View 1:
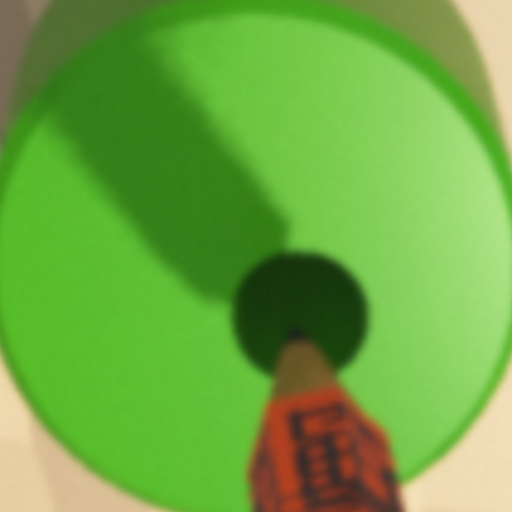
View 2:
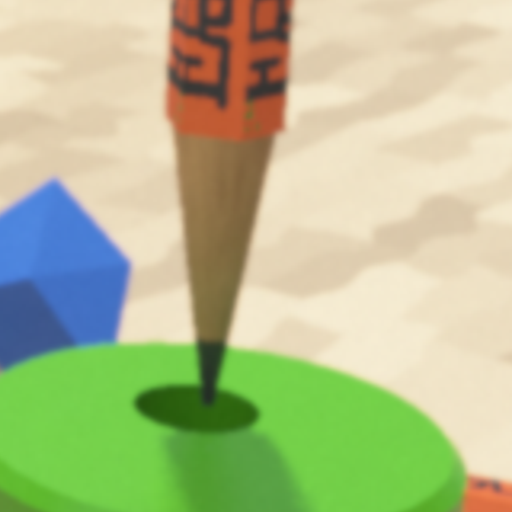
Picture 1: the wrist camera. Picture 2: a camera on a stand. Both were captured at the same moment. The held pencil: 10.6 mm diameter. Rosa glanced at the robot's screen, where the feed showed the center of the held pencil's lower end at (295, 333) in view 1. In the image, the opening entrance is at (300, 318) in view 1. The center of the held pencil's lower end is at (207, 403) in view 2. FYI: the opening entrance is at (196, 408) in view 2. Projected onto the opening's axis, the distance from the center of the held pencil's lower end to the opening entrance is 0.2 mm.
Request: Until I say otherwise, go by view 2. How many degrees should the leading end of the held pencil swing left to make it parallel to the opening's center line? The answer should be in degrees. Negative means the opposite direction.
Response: 3
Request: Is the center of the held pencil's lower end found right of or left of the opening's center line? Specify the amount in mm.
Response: 0.9 mm right
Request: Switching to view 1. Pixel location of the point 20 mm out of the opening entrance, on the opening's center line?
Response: (304, 410)
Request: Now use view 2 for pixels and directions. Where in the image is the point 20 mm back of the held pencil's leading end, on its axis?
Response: (221, 182)
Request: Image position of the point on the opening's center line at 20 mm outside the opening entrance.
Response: (220, 188)
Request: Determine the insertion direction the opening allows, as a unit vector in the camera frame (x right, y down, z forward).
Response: [-0.10, 0.96, 0.26]
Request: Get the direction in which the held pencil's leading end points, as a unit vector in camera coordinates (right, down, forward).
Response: [-0.06, 0.97, 0.24]
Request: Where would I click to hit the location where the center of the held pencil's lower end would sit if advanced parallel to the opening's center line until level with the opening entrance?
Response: (207, 405)
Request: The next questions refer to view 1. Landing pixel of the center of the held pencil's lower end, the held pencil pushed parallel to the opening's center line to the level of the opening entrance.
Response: (295, 332)
